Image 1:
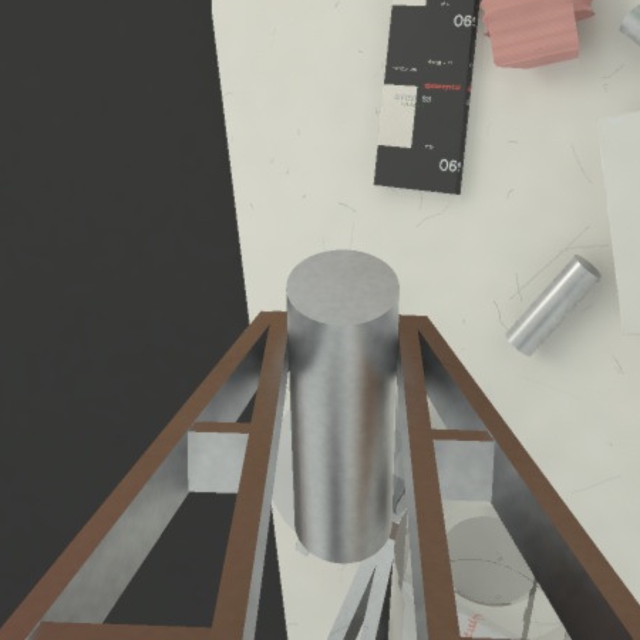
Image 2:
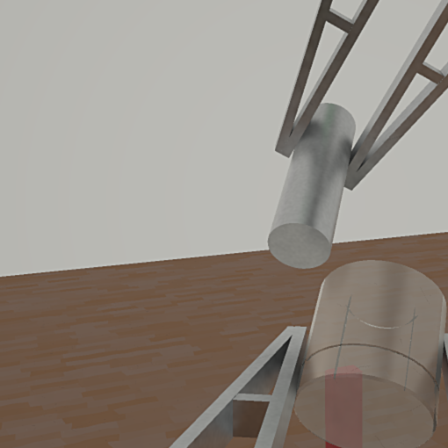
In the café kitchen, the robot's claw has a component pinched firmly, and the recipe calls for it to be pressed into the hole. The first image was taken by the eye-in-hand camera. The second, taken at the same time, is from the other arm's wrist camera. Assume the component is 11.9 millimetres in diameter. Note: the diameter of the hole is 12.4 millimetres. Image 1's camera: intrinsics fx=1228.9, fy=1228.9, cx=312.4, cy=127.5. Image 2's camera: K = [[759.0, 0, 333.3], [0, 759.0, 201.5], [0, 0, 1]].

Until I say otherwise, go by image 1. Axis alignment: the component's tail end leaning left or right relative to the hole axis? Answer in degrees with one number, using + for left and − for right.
1
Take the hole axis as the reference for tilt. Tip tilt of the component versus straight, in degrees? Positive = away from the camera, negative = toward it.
-2°
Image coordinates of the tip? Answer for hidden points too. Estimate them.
(343, 522)
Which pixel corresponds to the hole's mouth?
(490, 554)
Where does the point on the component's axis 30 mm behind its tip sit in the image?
(342, 342)
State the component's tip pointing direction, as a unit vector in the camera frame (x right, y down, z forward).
[0.01, 0.83, 0.56]
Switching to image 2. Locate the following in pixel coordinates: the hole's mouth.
(382, 303)
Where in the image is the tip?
(299, 246)
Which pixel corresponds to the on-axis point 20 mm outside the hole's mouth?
(394, 227)
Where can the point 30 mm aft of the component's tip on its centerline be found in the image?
(323, 147)
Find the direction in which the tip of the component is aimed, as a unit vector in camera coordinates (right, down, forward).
[-0.14, 0.66, -0.74]
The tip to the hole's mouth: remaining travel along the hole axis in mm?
4 mm
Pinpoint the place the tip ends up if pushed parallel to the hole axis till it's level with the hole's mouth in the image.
(294, 264)
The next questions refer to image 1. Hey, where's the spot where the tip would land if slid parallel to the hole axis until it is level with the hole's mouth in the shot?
(342, 543)
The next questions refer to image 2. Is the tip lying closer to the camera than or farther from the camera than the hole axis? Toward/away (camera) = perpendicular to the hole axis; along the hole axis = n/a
closer
